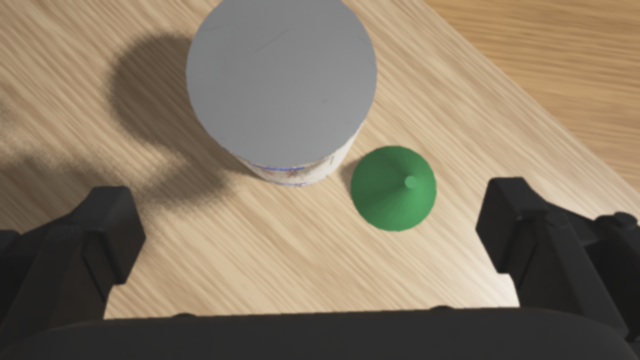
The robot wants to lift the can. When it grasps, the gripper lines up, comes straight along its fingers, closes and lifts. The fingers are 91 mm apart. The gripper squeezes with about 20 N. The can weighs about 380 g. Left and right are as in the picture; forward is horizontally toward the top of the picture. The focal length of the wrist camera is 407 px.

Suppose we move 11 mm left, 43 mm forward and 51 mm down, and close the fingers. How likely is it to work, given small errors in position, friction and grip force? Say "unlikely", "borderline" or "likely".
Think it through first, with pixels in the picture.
Open fingertips: (169, 106) and (396, 102)
Their height above the table: 103 mm
Way in: clear.
The fingers overlap it by 15 mm from their tips.
Width at the pads: 72 mm
Once gripped, the pads press on it about 5° from head-on.
Weight: about 380 g
Center of mass: (289, 109)
The pads can hold that.
Answer: likely
